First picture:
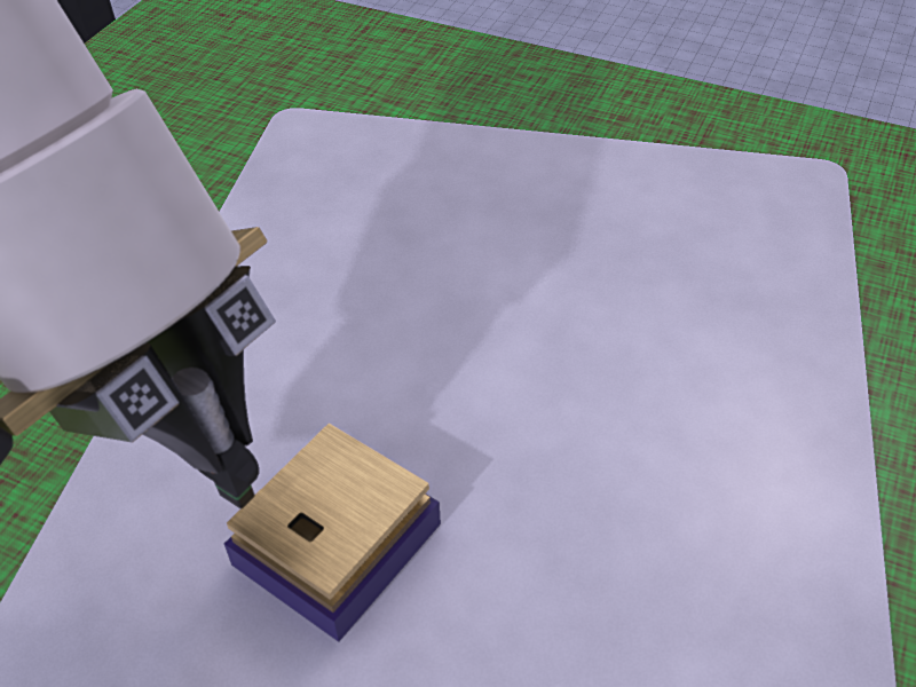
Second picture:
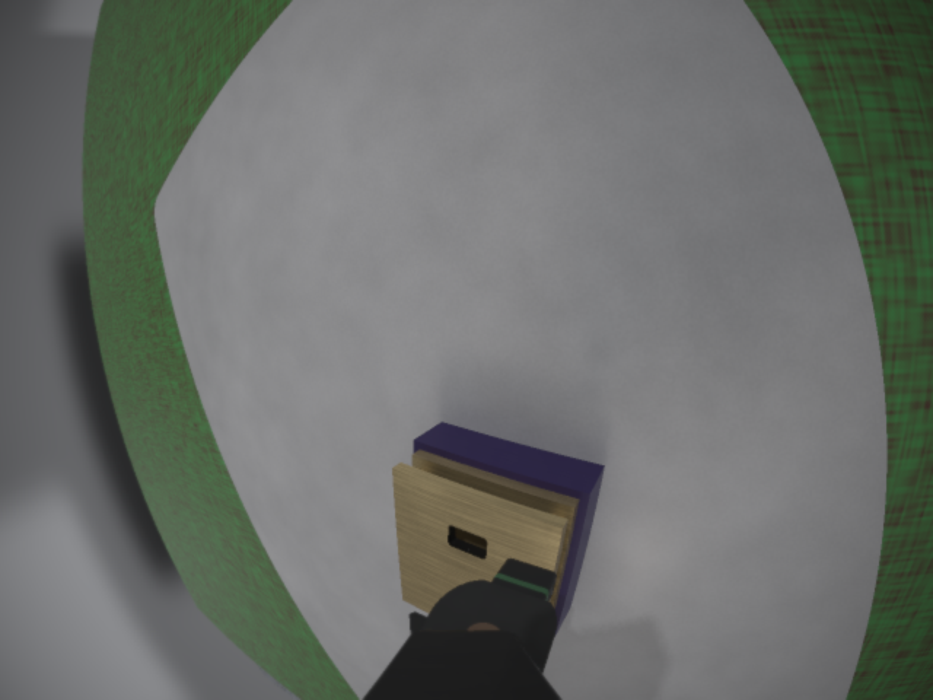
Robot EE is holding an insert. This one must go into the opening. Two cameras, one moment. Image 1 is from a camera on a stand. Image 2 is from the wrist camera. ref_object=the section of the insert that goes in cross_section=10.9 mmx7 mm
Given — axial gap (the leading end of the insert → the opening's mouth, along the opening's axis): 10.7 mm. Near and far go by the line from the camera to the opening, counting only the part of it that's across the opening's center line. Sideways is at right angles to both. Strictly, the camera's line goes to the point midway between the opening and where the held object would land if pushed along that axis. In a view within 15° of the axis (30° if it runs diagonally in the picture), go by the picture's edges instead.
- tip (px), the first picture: (237, 495)
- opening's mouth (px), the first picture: (305, 527)
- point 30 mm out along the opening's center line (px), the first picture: (292, 474)
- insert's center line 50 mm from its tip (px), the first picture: (196, 397)
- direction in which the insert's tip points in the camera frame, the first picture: [0.08, 0.68, 0.73]
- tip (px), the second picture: (530, 576)
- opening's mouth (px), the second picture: (467, 542)
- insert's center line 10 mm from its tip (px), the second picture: (510, 608)
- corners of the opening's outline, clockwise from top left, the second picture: (447, 523), (487, 539), (486, 560), (447, 545)
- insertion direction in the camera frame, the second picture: [0.52, -0.23, 0.82]
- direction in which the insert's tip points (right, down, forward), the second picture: [0.47, -0.21, 0.85]
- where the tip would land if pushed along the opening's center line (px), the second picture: (549, 545)
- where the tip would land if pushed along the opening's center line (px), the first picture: (243, 513)
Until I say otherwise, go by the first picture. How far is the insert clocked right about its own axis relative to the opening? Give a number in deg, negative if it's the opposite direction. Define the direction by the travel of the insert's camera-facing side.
0
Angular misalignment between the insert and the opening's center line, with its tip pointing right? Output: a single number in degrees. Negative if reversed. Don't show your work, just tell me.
3
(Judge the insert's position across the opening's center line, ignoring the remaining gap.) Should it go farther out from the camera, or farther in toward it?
Farther in toward the camera, 12.7 mm.
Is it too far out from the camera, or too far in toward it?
Too far out from the camera, 12.7 mm.
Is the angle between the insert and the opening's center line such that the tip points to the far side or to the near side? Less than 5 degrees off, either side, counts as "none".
none
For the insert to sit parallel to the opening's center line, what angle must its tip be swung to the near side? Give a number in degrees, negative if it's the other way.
-1
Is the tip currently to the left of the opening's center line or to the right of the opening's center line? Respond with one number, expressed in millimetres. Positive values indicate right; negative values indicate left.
-18.4
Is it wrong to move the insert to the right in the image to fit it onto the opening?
No
